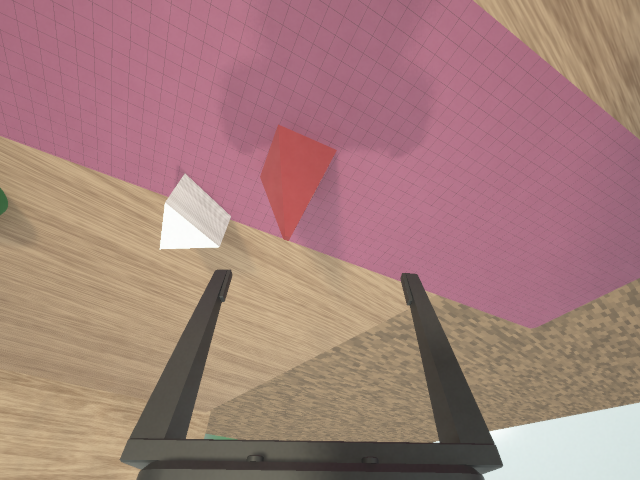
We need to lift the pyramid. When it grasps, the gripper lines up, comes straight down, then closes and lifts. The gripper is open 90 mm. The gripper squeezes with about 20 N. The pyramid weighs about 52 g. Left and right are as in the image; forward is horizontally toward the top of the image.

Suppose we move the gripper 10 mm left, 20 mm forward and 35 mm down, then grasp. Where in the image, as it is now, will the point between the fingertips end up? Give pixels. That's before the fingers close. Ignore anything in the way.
[300, 204]

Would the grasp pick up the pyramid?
No.

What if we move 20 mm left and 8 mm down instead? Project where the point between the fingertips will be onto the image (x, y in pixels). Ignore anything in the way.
[280, 261]

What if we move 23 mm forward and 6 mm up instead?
[315, 251]

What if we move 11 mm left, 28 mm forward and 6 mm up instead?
[291, 243]

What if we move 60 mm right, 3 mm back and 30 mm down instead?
[415, 240]

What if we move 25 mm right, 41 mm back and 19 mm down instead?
[354, 291]

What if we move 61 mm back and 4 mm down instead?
[317, 325]

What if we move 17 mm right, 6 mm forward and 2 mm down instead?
[350, 262]

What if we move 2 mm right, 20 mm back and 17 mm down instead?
[320, 273]
